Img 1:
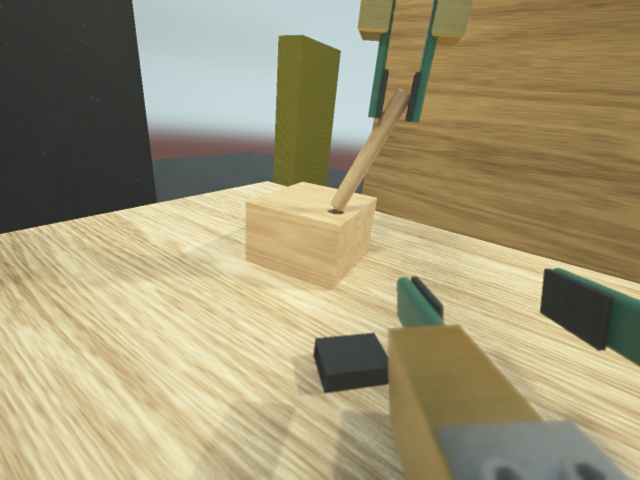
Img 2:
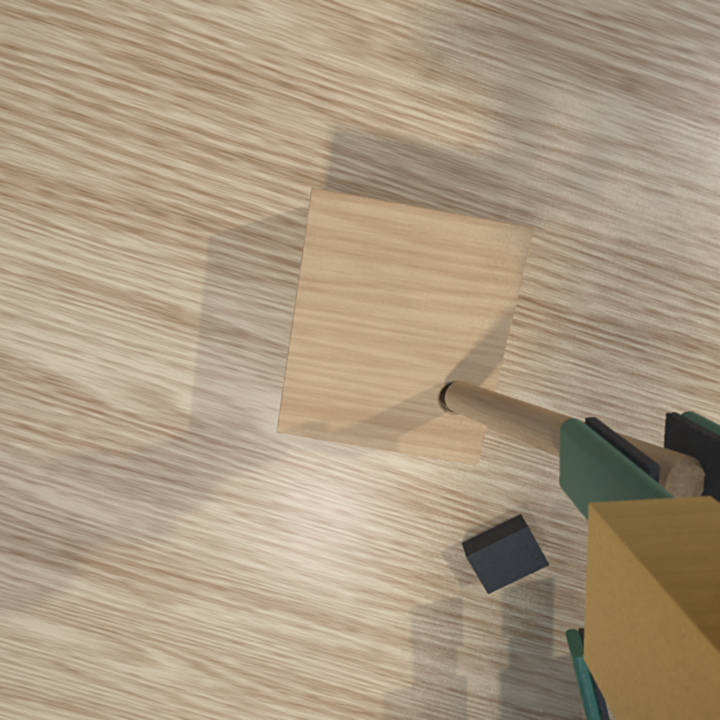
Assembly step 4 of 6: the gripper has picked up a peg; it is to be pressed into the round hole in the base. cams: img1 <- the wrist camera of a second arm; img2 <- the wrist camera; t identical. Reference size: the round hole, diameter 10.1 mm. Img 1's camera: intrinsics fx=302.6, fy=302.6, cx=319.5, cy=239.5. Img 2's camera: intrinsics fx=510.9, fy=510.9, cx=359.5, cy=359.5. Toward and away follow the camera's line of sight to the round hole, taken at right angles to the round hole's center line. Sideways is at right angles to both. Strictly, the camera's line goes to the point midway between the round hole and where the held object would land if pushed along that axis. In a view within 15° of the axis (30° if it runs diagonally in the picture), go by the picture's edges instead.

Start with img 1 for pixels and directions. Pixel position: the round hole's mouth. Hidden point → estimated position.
[335, 211]
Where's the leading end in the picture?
[336, 207]
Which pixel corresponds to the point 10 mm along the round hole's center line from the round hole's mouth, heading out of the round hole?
[337, 196]
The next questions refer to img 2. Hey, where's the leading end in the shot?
[456, 395]
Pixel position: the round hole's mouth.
[455, 398]
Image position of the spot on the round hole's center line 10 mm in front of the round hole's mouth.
[461, 407]
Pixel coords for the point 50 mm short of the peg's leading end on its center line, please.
[581, 443]
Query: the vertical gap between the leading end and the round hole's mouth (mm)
2.6 mm
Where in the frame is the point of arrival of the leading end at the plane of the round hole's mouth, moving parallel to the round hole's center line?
[455, 393]
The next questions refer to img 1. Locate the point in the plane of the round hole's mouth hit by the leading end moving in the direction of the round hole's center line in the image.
[336, 210]
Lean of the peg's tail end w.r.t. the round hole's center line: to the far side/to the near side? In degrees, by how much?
near side, 1°
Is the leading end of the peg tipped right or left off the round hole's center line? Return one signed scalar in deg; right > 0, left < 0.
-23
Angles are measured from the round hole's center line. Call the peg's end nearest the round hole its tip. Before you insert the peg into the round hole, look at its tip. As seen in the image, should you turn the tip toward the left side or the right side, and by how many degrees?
The right side, 23 degrees
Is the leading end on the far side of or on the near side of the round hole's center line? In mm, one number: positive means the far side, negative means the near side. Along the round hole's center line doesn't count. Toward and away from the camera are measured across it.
1.6
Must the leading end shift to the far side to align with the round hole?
no
